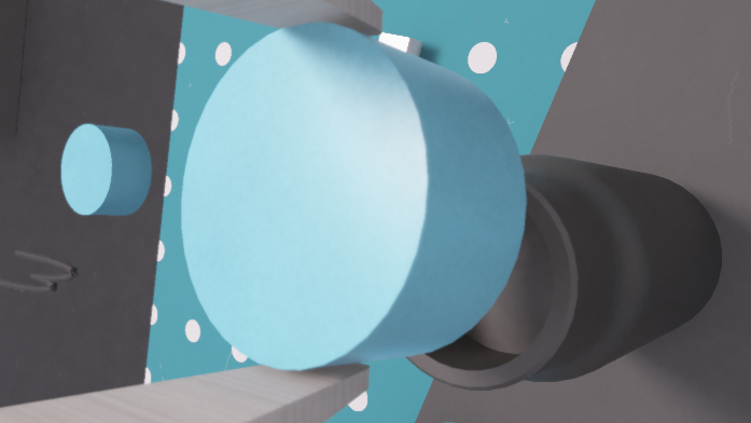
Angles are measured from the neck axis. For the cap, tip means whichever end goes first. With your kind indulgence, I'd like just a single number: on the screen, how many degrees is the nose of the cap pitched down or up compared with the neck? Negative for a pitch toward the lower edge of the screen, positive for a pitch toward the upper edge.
-4°

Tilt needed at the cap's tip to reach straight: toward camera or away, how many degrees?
Away, 4°

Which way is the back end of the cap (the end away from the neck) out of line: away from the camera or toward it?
Away from the camera

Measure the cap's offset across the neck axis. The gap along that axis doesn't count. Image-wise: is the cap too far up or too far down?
Too far up

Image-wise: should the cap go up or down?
Down

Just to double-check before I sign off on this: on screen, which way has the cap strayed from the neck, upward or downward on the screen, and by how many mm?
Upward, 11.3 mm
